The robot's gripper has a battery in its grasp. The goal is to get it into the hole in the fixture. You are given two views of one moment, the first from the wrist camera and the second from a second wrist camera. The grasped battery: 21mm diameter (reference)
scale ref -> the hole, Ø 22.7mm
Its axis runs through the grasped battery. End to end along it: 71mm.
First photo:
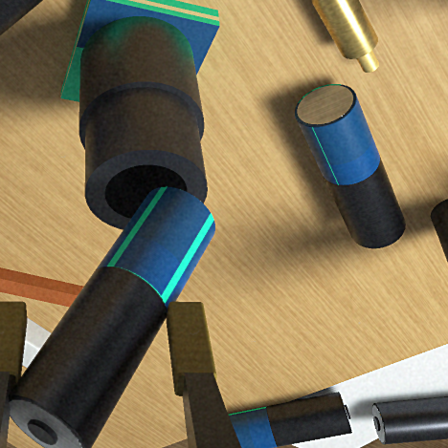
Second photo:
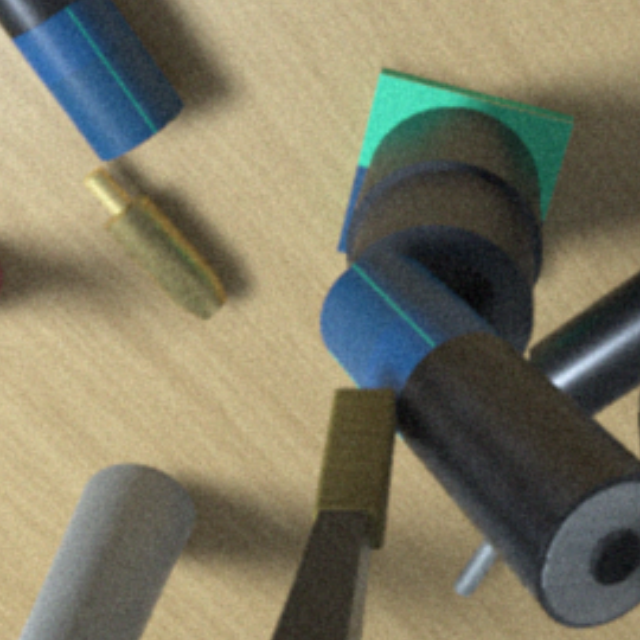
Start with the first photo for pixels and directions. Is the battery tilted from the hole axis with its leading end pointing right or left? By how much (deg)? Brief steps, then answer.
Leading end at [180, 215]
50 mm back along its center line: [90, 356]
If it were straight, that would be at [199, 384]
The difference has a component of 106.9 px left
At about 4.4 px/mm, that's 106.9 / 4.4 = 24.3 mm
Its back end leans asin(24.3 / 50) = 29° that way, so its leading end points right
Final answer: 29° right
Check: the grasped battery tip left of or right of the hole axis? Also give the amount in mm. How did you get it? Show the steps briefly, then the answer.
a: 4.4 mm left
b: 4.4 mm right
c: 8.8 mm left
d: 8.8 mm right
Leading end at [180, 215], hole at [145, 193]
Gap along the axis ≈ 5.0 mm
Pushed straight in, it lands at [178, 201]
Its miss has a component of 31.7 px right
Scale that way ≈ 3.62 px/mm
Offset = 31.7 / 3.62 = 8.8 mm
Final answer: d
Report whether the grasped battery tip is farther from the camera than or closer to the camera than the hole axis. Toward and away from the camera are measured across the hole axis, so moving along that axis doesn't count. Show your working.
The first photo: leading end at [180, 215], hole at [145, 193]
The second photo: leading end at [378, 310], hole at [435, 315]
Let g be the gap along the axis, d the offset away from the first photo's camera, and s the offset to the right in the first photo
s ≈ 8.7 mm
In the first photo it looks 6.7 mm out along the axis: 0.74 g + 0.67 d - 0.02 s = 6.7
In the second photo it looks 0.4 mm out along the axis: 0.46 g - 0.85 d + 0.23 s = 0.4
Solving: g = 5.1 mm, d = 4.6 mm
Final answer: Farther
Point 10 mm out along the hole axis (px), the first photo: [147, 221]
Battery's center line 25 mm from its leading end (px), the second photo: [444, 379]
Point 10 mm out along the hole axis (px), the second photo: [432, 344]
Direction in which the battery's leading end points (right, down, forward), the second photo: [-0.46, -0.30, 0.83]
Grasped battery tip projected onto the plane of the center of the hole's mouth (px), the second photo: [381, 297]
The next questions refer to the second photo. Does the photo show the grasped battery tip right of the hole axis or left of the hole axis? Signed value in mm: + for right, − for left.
-9.8
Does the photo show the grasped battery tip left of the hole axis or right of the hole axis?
Left
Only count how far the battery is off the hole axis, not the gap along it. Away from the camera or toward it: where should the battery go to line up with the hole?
Away from it
